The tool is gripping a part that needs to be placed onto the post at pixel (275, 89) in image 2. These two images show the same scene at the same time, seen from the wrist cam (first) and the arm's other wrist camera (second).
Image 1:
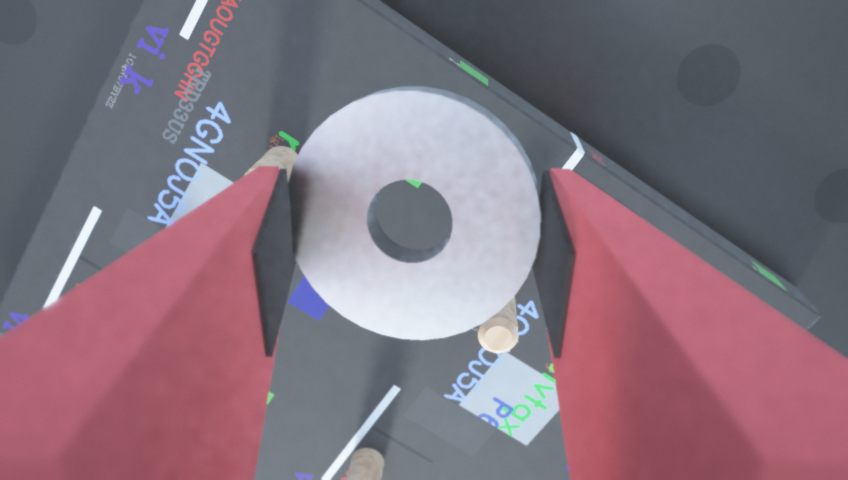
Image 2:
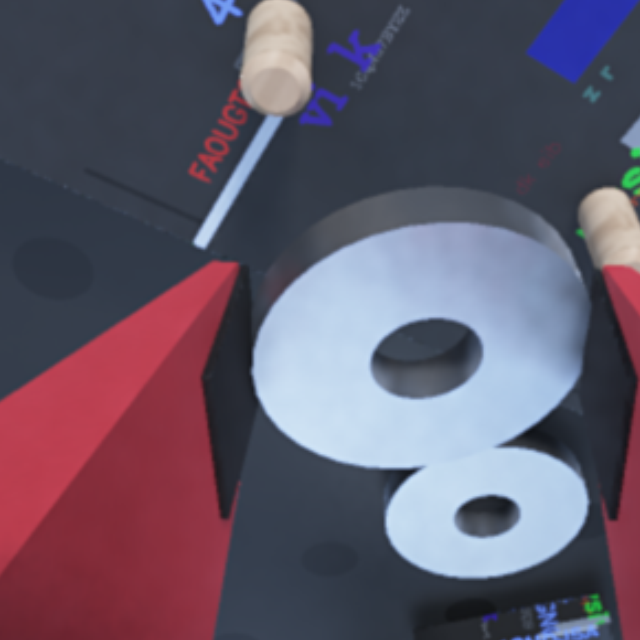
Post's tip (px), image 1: (498, 338)
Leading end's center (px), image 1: (416, 210)
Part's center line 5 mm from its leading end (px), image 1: (410, 220)
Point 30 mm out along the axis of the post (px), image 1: (503, 454)
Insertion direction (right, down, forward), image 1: [0.07, -0.38, 0.92]
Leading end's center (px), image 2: (417, 321)
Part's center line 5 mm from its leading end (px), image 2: (425, 353)
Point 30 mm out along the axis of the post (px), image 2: (263, 276)
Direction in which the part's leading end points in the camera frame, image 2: [-0.17, -0.71, 0.68]
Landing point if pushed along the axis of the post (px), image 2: (413, 286)
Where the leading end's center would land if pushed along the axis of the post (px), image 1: (420, 196)

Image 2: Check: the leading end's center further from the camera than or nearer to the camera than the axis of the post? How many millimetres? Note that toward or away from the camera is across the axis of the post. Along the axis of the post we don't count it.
24.7 mm further

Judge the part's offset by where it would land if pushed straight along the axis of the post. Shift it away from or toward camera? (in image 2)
Toward

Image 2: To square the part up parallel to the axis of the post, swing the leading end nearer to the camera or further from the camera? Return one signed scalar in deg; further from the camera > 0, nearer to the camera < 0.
4.0

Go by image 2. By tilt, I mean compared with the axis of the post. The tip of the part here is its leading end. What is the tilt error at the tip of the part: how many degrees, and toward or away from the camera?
4.0° toward the camera

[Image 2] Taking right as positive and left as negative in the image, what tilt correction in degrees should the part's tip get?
5.0°

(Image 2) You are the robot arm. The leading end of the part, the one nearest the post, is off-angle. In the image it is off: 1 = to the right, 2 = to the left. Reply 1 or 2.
2

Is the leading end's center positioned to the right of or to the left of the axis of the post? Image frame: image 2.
Right

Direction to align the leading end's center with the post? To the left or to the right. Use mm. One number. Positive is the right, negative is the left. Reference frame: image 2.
-13.5

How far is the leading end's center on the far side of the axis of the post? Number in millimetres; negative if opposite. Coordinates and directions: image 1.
-24.4

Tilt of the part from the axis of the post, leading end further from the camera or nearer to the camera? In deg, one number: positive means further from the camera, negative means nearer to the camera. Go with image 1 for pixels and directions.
3.9
